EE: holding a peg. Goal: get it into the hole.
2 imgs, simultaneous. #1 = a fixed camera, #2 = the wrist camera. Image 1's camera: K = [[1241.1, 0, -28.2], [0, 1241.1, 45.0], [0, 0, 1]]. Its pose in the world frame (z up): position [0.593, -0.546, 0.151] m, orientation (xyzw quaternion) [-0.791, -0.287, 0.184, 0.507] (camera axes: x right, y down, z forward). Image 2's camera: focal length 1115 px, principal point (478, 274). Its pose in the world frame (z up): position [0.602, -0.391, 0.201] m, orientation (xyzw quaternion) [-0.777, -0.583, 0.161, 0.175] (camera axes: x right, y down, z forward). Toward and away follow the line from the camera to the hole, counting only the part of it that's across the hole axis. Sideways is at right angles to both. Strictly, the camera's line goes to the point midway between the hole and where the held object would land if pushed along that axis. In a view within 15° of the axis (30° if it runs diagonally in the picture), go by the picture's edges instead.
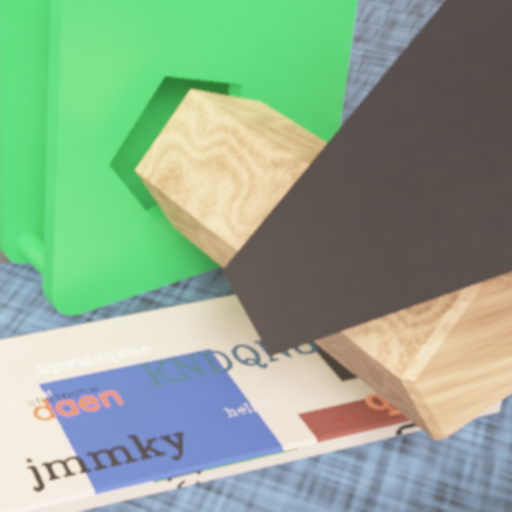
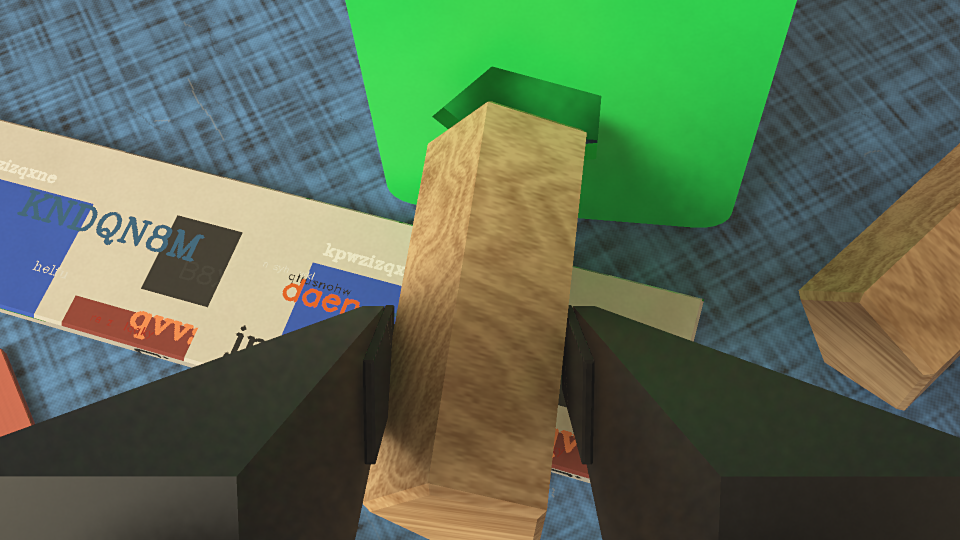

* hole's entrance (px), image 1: (181, 144)
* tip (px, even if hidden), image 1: (199, 152)
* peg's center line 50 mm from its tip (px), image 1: (393, 291)
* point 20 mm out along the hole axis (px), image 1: (248, 192)
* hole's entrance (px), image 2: (523, 123)
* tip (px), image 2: (513, 148)
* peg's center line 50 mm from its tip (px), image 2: (476, 411)
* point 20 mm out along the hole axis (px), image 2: (511, 218)
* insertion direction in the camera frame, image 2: [0.12, -0.88, 0.45]
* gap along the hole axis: 6.7 mm
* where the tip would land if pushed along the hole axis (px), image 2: (517, 117)
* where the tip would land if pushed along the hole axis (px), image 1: (177, 137)

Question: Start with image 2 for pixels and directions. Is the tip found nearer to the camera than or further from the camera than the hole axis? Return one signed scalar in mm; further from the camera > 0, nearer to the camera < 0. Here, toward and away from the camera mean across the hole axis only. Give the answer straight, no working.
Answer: -1.7

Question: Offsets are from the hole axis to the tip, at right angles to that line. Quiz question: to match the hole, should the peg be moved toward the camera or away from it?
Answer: Away from it

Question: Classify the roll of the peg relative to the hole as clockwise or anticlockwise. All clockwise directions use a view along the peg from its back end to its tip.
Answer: clockwise

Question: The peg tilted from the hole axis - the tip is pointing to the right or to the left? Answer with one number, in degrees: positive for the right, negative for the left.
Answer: 1

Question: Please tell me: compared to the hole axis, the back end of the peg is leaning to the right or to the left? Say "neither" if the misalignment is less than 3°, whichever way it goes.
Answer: neither

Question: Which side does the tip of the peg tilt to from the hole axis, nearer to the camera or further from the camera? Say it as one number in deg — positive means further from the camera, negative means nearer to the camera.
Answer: 1

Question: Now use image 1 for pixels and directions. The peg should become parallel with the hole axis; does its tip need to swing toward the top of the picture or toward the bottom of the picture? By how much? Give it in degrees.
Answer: 0°

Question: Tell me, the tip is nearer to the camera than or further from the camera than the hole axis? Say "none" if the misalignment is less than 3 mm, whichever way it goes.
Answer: none
